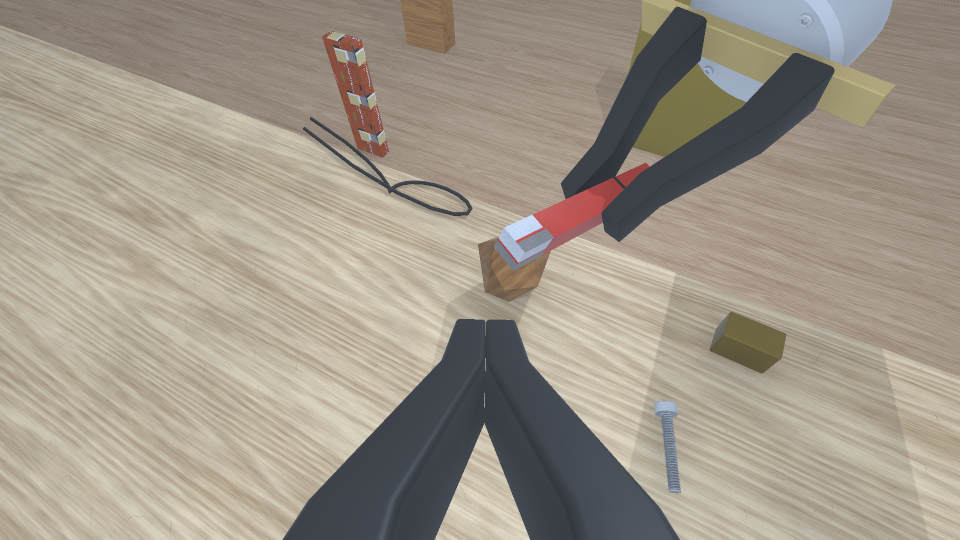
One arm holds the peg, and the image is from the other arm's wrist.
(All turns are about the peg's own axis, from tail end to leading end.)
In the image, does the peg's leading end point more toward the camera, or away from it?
toward
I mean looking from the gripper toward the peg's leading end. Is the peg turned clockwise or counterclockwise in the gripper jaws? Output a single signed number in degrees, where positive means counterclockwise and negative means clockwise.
13
